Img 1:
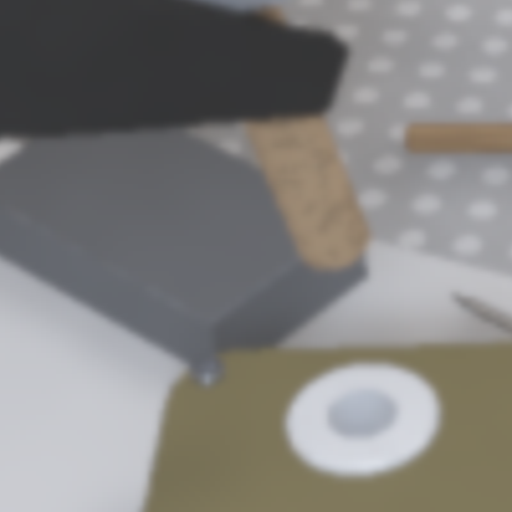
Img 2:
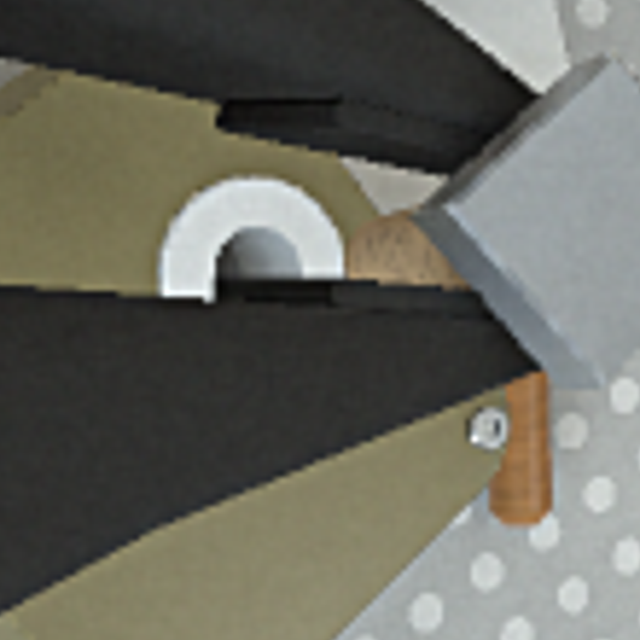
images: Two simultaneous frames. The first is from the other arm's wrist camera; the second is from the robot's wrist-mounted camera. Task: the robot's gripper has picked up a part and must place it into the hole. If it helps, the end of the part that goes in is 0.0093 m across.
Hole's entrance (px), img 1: [362, 413]
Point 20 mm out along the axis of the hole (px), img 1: [344, 302]
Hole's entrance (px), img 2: [258, 271]
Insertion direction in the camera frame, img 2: [-0.63, 0.03, 0.78]
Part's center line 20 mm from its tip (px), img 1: [287, 129]
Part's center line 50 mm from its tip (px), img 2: [587, 222]
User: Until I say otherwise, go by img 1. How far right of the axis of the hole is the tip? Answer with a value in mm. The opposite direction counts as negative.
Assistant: 0
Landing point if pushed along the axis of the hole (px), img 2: [259, 272]
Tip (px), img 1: [335, 242]
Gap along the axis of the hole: 30 mm
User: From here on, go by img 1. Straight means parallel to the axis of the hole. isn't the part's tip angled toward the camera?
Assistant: no
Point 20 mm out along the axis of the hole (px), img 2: [343, 266]
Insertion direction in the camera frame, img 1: [-0.01, 0.73, 0.69]
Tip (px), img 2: [392, 264]
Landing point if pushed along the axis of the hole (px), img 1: [363, 413]
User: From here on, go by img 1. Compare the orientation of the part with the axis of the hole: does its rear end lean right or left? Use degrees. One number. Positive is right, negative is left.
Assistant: -10
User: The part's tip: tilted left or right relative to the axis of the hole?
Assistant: Right
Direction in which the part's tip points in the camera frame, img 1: [0.13, 0.61, 0.78]
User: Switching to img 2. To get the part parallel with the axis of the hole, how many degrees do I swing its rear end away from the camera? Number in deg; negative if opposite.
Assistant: 11
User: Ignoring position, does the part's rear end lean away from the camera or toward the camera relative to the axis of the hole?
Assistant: Toward
